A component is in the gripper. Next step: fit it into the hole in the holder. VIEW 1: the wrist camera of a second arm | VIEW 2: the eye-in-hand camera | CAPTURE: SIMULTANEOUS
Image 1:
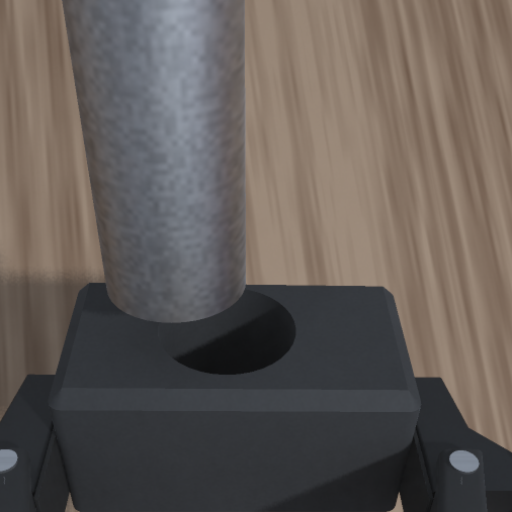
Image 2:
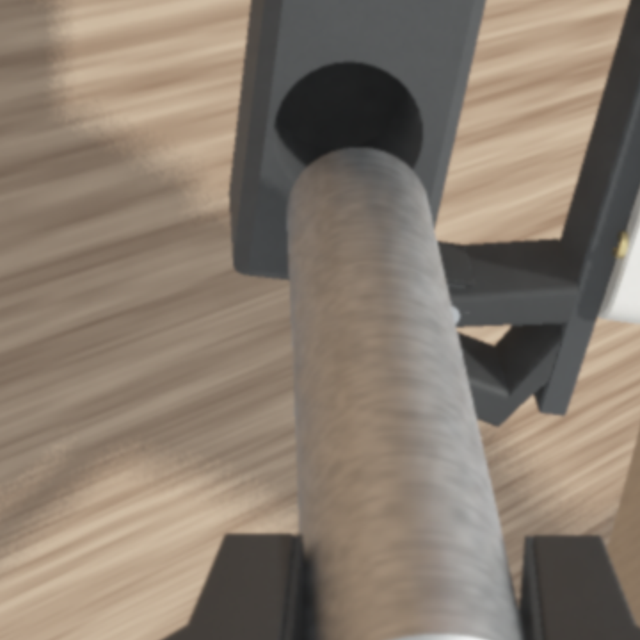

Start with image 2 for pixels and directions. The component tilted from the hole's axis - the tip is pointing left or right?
Right

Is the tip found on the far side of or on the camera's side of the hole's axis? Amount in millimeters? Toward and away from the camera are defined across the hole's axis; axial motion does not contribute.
8 mm to the far side

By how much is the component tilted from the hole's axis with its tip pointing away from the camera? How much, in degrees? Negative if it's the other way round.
-0.1
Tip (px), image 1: (176, 282)
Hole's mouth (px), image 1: (227, 328)
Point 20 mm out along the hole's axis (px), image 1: (226, 226)
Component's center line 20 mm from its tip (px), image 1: (167, 162)
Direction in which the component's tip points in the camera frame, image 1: [-0.02, 0.76, 0.65]
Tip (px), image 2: (358, 215)
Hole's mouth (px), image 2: (349, 136)
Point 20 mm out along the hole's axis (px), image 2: (362, 192)
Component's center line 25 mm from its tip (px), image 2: (369, 298)
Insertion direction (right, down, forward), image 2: [-0.17, -0.63, 0.75]
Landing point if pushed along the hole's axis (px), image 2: (351, 184)
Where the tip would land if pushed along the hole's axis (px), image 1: (180, 334)
